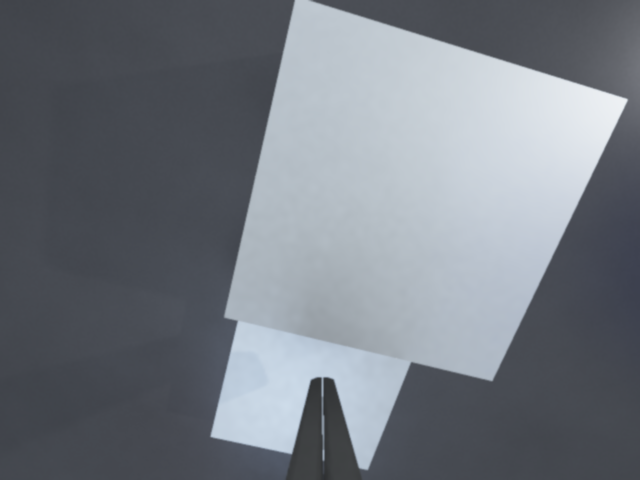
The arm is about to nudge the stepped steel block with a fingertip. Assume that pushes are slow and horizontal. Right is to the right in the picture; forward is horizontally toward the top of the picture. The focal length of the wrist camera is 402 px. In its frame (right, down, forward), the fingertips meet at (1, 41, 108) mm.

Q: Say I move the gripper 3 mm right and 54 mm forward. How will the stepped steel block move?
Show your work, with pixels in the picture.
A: The push goes from (322, 390) to (335, 192).
In the picture, it goes mostly up.
The center of mass is at (361, 244). Projected to the push's height, it's at (365, 257).
The push's line passes left of the center of mass.
Pushing up, left of the center of mass, turns it clockwise.
Answer: It slides, and turns clockwise by about 10° (seen from above).

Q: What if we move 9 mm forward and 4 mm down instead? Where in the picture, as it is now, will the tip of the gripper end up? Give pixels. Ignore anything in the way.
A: (322, 351)

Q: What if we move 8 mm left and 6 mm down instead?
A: (295, 376)

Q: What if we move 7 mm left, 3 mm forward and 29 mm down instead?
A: (302, 325)
